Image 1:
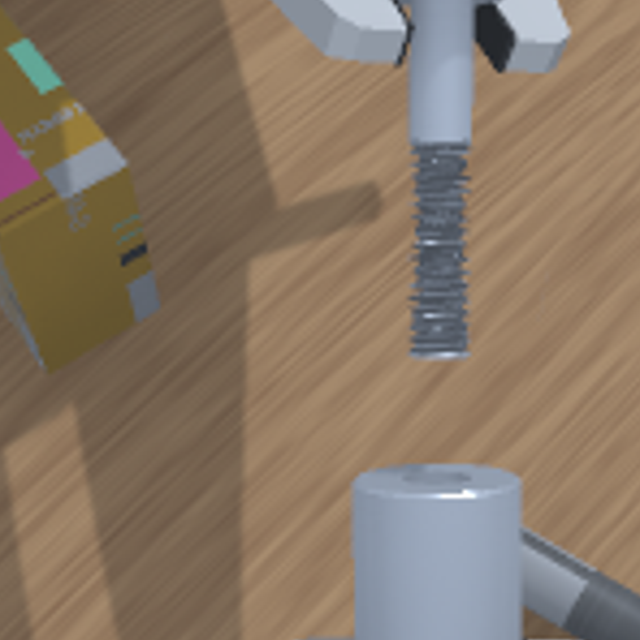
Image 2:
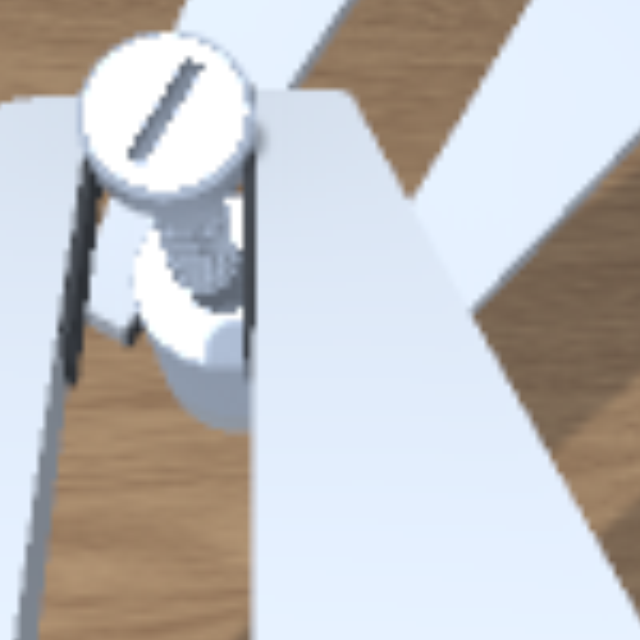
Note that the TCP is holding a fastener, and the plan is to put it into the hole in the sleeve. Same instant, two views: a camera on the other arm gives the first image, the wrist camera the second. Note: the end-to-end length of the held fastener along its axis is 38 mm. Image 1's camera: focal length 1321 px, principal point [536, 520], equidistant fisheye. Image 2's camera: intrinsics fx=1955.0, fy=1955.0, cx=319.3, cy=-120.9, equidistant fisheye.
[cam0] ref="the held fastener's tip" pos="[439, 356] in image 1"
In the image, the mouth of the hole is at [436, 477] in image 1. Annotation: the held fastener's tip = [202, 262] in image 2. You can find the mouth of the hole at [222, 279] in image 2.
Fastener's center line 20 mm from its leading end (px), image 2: [185, 193]
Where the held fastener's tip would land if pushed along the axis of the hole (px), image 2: [210, 293]
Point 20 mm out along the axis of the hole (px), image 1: [436, 264]

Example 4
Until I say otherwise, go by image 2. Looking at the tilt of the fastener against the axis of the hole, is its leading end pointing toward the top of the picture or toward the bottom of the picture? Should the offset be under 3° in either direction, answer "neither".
neither
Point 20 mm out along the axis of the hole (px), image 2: [208, 217]
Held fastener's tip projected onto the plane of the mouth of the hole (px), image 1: [440, 474]
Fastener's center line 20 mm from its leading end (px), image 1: [440, 143]
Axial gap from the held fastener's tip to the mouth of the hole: 11.3 mm

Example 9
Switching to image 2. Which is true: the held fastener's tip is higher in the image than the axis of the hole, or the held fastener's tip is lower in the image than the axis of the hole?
Lower

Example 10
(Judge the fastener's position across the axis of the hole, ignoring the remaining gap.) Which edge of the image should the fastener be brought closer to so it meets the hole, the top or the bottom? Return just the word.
top
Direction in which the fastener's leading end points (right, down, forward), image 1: [-0.01, 0.98, 0.22]
